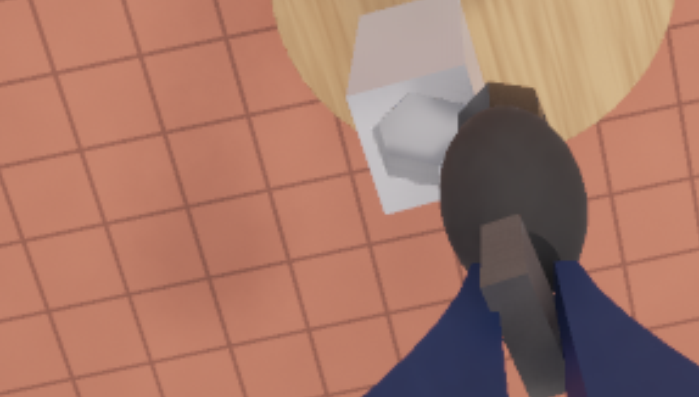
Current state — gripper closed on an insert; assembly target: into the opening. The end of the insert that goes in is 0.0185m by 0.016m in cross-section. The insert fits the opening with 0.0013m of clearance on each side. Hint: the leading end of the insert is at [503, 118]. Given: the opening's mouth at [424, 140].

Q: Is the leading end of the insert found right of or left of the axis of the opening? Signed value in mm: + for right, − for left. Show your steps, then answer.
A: Tip at [503, 118], opening at [424, 140]
Gap along the axis ≈ 0.7 mm
Pushed straight in, it lands at [503, 116]
Its miss has a component of 80.7 px right
Scale that way ≈ 5.04 px/mm
Offset = 80.7 / 5.04 = 16.0 mm
=> +16.0
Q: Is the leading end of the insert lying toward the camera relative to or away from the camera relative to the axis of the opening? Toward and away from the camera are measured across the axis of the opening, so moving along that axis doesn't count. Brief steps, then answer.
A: Tip at [503, 118], opening at [424, 140]
Gap along the axis ≈ 0.7 mm
Pushed straight in, it lands at [503, 116]
Its miss has a component of 16.6 px toward the camera
Scale that way ≈ 4.56 px/mm
Offset = 16.6 / 4.56 = 3.6 mm
=> Toward
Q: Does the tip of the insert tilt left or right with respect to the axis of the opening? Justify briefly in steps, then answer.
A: Tip at [503, 118]
50 mm back along its center line: [528, 334]
If it were straight, that would be at [540, 316]
The difference has a component of 13.2 px left
At about 7.25 px/mm, that's 13.2 / 7.25 = 1.8 mm
Its rear end leans asin(1.8 / 50) = 2° that way, so its tip points right
=> Right
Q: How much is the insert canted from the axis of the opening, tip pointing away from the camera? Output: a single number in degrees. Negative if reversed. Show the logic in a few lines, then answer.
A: If it were straight, the insert would be seen about 31° from end-on
It's seen about 35° from end-on
Its rear end leans 35 - 31 = 4° away from the camera, so its tip points toward the camera
=> -4
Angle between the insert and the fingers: 0°
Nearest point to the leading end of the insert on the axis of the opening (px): [424, 143]
